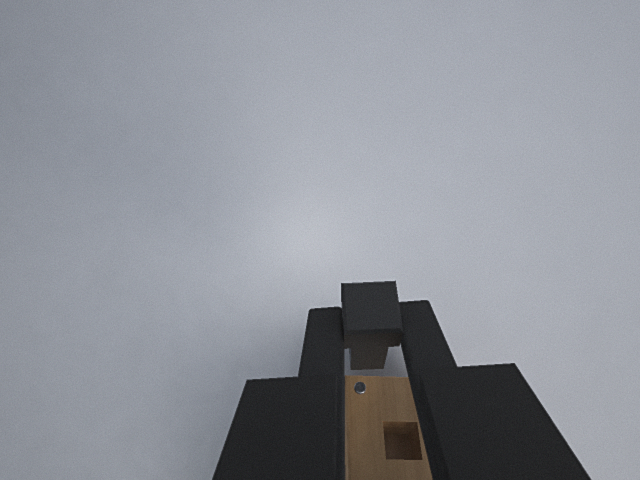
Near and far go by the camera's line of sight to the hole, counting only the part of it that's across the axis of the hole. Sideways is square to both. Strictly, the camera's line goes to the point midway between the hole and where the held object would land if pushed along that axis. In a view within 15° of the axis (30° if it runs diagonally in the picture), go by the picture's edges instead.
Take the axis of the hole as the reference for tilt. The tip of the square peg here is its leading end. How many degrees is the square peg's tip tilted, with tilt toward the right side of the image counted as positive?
2.3°
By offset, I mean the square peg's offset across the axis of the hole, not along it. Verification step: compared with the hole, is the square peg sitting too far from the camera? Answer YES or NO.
YES
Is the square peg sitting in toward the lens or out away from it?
out
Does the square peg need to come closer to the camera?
Yes.
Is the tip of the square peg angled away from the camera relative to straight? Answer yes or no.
yes
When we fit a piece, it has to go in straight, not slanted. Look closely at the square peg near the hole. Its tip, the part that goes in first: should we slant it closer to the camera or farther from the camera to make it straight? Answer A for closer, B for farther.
A
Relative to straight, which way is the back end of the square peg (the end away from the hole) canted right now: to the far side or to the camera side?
Camera side
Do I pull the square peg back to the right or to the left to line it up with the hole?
right
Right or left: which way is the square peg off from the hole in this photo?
It's off to the left.
